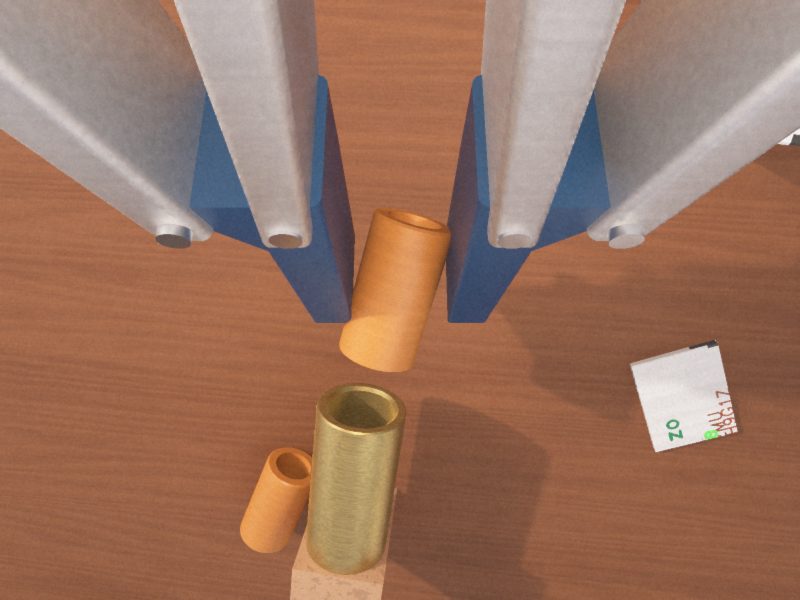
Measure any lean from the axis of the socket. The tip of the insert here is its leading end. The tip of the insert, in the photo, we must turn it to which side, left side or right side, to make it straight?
right

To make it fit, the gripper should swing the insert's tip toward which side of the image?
Right

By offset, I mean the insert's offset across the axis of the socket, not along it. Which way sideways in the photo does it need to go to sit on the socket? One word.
left

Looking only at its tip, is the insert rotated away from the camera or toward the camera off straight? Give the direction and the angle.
Toward the camera, 4°

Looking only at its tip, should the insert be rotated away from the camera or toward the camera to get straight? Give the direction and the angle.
Away from the camera, 4°

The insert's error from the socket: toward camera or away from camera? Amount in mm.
Toward camera, 15 mm.
